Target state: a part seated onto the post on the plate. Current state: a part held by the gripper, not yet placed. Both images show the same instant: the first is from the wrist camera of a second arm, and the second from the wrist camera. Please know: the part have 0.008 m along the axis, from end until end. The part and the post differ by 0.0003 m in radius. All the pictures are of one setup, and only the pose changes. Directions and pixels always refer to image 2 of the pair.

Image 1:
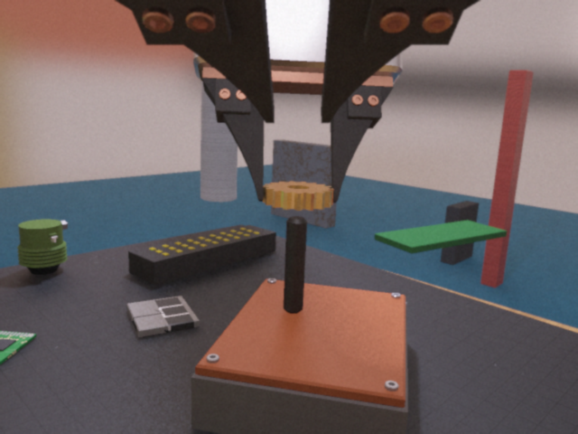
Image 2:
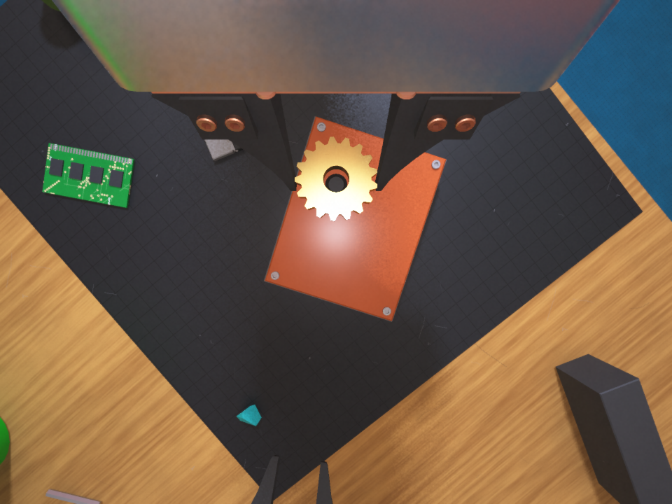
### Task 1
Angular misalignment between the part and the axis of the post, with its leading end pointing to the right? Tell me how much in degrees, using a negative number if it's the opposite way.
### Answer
0

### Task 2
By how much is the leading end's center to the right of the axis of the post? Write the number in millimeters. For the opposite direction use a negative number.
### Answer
0.0

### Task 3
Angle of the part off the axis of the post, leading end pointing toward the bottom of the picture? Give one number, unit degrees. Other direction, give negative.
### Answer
0
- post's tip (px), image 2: x=336, y=184
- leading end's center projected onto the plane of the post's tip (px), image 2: x=336, y=184
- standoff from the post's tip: 7.6 mm

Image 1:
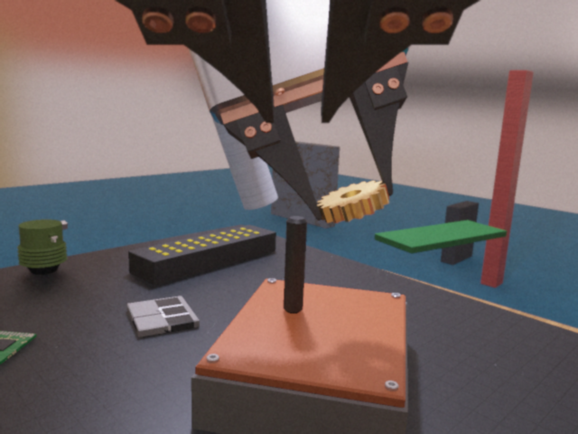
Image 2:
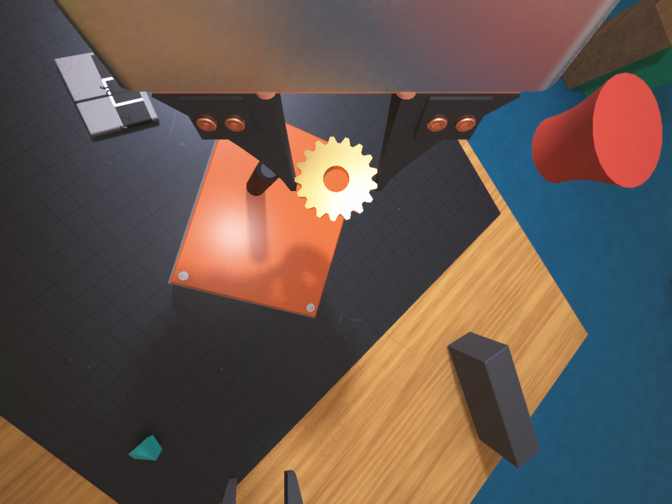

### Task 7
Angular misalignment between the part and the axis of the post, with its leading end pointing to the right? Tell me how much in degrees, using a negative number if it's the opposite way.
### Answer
21

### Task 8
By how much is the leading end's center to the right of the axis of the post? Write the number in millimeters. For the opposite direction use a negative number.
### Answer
28.3
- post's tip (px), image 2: x=269, y=169
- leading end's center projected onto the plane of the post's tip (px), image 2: x=331, y=184
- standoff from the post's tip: 6.3 mm

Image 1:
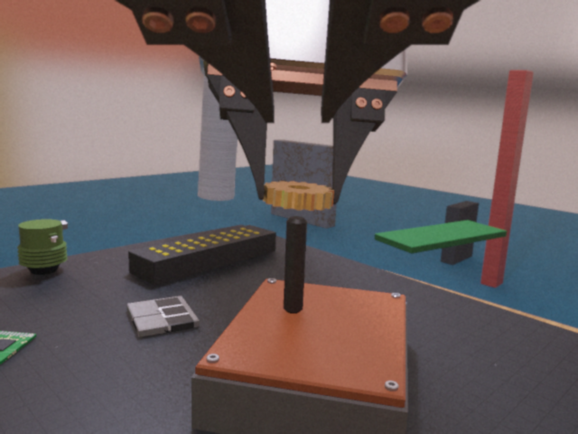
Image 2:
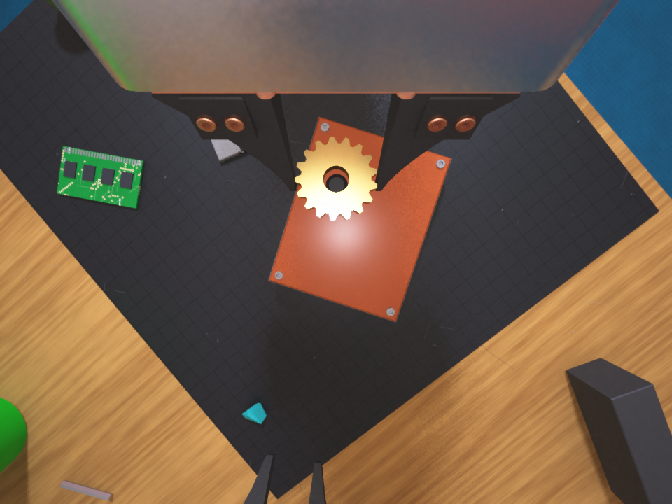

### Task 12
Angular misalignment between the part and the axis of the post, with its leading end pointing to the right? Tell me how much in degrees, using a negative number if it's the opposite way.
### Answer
-2

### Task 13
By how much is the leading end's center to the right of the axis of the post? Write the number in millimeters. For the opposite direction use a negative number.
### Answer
0.1

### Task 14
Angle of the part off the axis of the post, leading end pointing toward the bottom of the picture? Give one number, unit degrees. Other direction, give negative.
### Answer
0
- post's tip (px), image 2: x=336, y=184
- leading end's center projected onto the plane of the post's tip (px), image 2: x=336, y=184
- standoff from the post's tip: 7.6 mm
